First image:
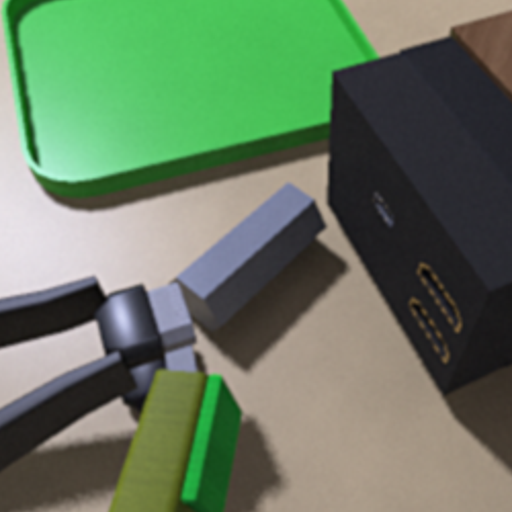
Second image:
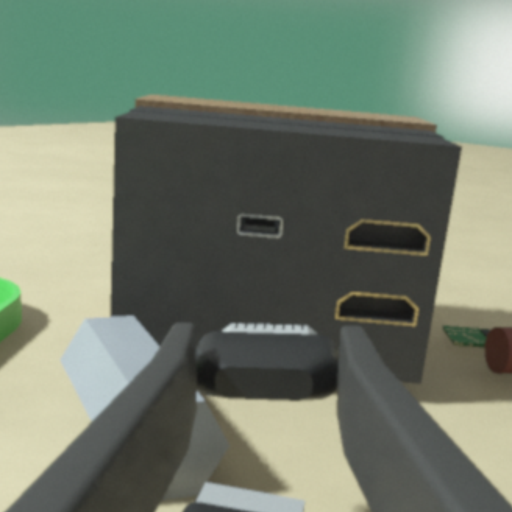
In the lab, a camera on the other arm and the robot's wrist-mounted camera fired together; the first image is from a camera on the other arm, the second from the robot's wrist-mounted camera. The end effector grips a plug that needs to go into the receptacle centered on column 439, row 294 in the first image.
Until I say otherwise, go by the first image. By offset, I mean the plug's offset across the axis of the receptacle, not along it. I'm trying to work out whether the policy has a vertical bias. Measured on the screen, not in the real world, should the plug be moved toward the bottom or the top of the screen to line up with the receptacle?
Bottom
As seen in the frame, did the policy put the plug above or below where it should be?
Above
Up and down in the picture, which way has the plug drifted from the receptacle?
Up
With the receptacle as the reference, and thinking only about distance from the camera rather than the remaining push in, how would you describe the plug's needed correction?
Closer to the camera
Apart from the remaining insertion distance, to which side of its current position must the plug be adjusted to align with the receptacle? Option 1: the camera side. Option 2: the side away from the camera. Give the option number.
1
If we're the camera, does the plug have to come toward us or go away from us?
toward us
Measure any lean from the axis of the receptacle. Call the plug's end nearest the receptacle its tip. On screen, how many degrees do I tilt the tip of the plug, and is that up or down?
3°, up
